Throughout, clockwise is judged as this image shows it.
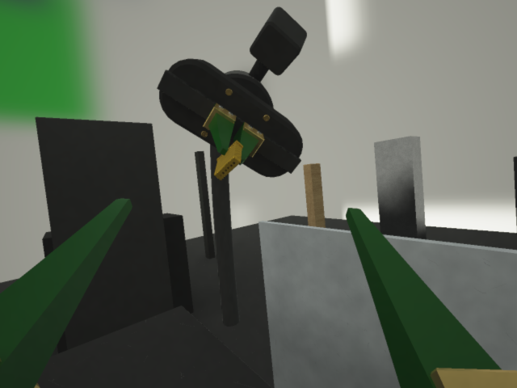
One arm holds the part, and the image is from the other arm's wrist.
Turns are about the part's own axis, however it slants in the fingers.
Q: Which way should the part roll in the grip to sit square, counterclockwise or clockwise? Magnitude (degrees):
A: 12 degrees counterclockwise
